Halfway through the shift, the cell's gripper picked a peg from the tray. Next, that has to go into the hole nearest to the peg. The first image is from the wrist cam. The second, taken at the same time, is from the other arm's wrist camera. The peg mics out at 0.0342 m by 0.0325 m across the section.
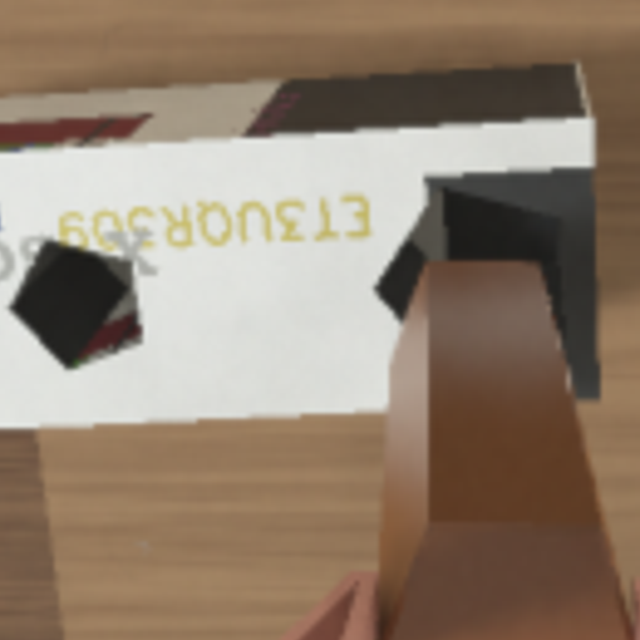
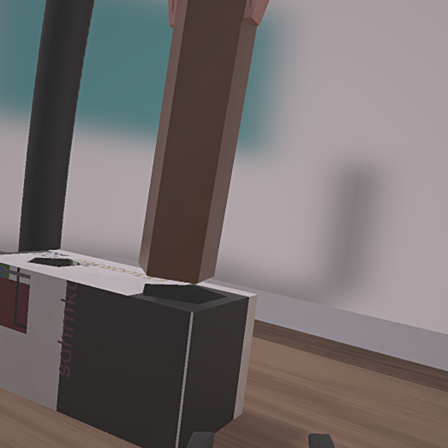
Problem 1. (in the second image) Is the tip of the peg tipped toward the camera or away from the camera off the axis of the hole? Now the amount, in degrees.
1 degree away
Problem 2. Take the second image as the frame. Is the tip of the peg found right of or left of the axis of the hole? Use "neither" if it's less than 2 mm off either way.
left
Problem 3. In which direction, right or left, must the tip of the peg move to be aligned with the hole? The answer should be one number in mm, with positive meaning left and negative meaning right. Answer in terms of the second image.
-3.8
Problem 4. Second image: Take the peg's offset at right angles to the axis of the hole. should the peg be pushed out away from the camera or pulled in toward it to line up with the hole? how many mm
pushed out away from the camera, 5.7 mm
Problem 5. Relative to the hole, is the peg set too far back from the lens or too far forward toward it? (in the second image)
Too far forward toward the lens, 5.7 mm.
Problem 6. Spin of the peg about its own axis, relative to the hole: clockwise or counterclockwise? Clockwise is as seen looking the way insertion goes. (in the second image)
counterclockwise
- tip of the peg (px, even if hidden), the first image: [479, 332]
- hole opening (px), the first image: [478, 284]
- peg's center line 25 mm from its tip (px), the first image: [484, 377]
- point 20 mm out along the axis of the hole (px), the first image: [476, 317]
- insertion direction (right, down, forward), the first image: [0.04, -0.40, 0.92]
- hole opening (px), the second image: [181, 292]
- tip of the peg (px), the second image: [175, 274]
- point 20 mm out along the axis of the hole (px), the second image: [186, 248]
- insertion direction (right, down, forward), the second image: [-0.13, 0.98, 0.12]
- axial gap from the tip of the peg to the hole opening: 9.0 mm
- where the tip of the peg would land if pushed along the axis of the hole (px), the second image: [172, 294]
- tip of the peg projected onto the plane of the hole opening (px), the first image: [480, 317]
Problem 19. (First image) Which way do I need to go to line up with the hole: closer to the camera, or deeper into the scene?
Closer to the camera.
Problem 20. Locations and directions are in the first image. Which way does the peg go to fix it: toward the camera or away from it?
Toward the camera, 6.8 mm.
